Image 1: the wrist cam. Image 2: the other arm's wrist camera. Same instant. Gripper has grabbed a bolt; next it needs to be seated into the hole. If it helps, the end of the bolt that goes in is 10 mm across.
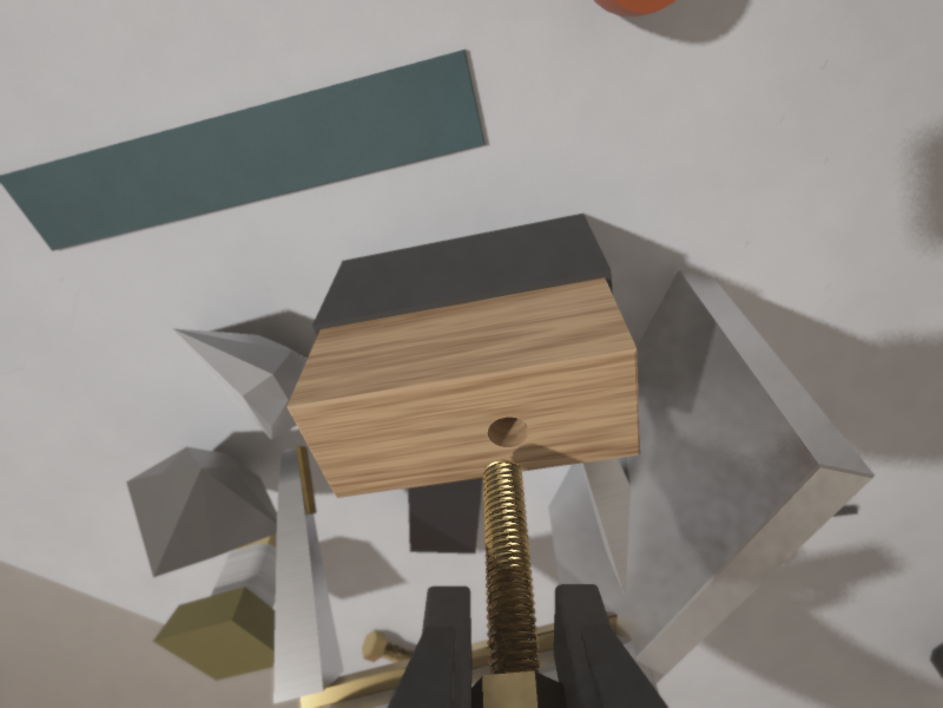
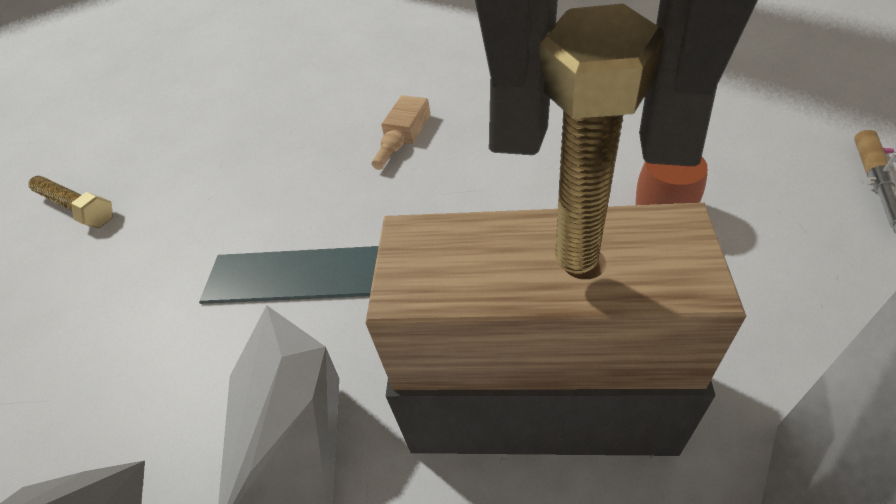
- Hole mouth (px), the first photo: [508, 432]
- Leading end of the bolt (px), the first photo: [502, 471]
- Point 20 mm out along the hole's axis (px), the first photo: [513, 495]
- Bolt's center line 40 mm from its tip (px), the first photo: [512, 643]
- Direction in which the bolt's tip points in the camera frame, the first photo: [-0.01, -0.64, 0.77]
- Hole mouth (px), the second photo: [583, 262]
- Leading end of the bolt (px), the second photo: [576, 256]
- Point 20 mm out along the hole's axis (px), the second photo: [591, 204]
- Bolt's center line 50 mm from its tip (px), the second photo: [597, 70]
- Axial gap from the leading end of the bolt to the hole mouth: 8.2 mm
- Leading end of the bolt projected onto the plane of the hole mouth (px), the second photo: [574, 278]
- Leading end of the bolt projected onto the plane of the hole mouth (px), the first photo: [501, 447]

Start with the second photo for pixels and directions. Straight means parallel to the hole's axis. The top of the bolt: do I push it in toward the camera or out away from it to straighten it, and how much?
Out away from the camera, 4.7 degrees

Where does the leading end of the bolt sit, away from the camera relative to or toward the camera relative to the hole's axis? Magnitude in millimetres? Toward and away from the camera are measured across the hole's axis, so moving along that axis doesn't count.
Toward, 5.3 mm

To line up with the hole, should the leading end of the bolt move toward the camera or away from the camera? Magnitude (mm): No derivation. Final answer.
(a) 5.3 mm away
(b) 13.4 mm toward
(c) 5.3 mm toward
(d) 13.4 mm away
a

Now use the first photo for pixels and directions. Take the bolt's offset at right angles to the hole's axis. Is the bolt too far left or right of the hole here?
left
